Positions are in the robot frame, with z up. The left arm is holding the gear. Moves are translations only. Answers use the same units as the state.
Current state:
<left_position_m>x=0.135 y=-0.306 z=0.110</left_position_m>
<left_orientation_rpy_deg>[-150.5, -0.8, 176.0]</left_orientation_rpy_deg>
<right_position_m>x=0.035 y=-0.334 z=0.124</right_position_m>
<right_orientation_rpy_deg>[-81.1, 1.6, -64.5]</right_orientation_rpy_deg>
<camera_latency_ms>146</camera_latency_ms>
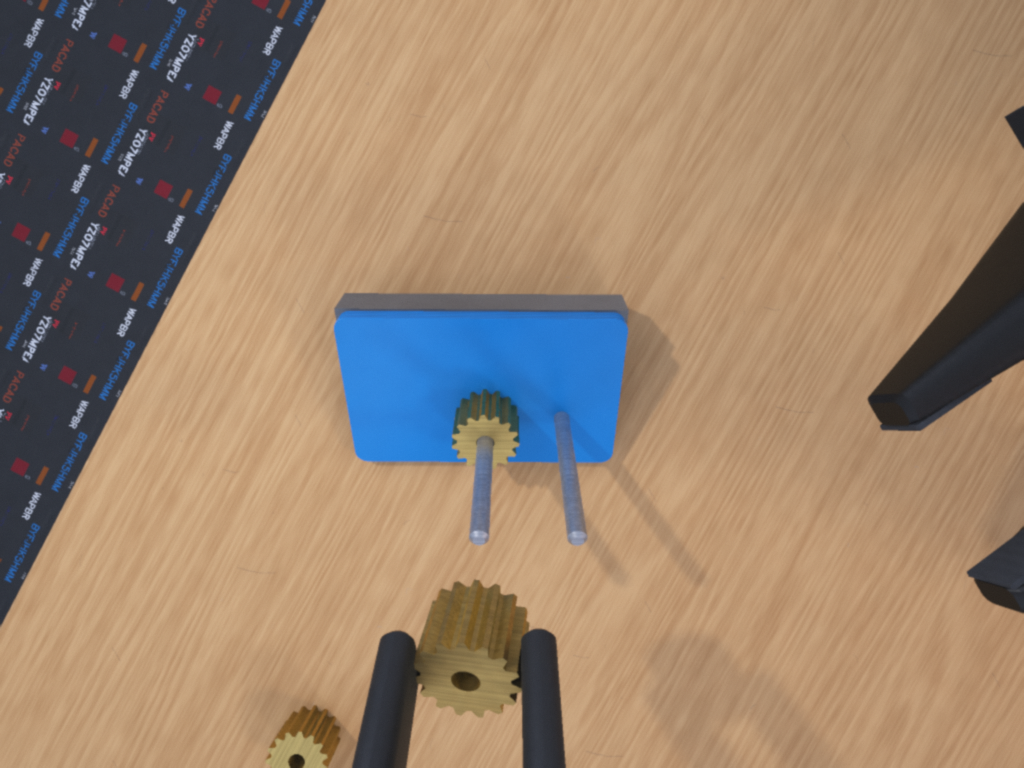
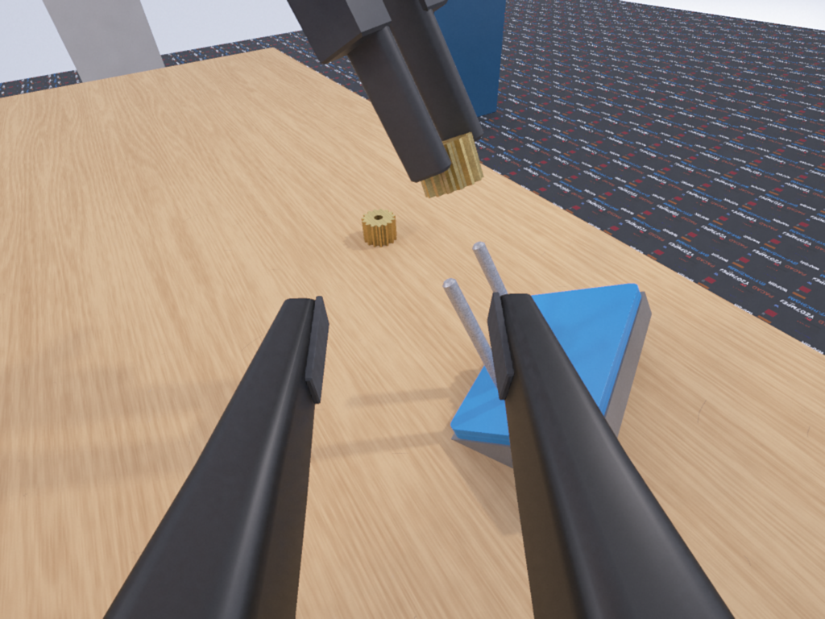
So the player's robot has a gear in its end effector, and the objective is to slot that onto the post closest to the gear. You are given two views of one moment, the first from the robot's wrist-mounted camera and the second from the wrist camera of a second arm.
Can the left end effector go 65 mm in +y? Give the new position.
x=0.135 y=-0.241 z=0.110

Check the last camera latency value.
146 ms
